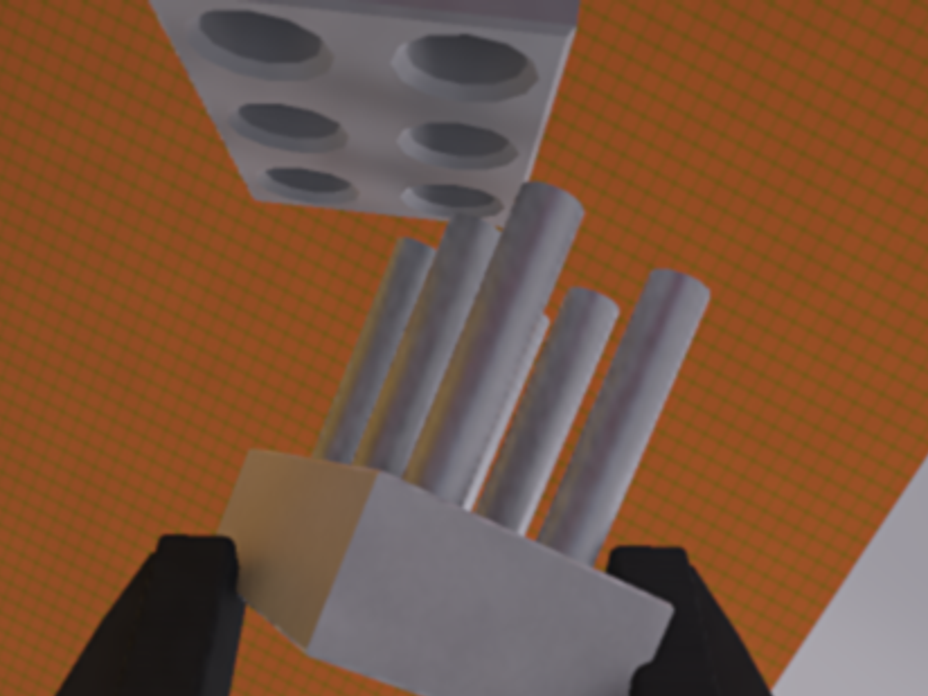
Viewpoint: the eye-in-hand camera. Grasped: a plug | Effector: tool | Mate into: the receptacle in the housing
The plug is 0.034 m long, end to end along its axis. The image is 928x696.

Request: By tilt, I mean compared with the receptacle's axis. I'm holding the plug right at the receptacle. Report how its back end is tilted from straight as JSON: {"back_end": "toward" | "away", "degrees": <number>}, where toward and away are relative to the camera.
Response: {"back_end": "toward", "degrees": 3.4}
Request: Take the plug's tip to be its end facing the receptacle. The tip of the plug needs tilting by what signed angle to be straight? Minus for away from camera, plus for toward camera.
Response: +3.4°
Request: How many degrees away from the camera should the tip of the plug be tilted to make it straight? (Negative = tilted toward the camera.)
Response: -3.4°
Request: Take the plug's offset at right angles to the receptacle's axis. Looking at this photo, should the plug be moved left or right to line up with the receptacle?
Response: It should be moved left.
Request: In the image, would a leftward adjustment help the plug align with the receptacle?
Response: Yes
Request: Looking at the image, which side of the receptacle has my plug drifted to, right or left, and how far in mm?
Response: Right, 13.4 mm
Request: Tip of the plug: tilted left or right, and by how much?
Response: Right by 16.6°
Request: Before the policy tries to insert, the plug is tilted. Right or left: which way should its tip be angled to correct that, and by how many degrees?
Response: Left, 16.6 degrees
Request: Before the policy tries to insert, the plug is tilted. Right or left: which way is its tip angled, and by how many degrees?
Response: Right, 16.6 degrees
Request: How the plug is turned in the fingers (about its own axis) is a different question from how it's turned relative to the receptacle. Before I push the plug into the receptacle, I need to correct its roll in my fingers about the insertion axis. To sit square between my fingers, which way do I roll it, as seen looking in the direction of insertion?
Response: Counterclockwise
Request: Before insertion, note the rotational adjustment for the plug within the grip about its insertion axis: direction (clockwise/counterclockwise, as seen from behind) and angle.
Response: Counterclockwise, 23.9°
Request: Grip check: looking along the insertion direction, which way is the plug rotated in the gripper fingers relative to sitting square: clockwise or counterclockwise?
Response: Clockwise
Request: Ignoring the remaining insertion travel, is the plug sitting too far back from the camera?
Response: Yes.
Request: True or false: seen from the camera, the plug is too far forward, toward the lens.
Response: False
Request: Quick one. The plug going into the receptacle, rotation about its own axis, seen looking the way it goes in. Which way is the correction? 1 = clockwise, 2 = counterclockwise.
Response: 2
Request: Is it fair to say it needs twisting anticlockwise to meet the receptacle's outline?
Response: Yes
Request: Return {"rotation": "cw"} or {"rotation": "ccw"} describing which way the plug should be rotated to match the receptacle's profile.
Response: {"rotation": "ccw"}
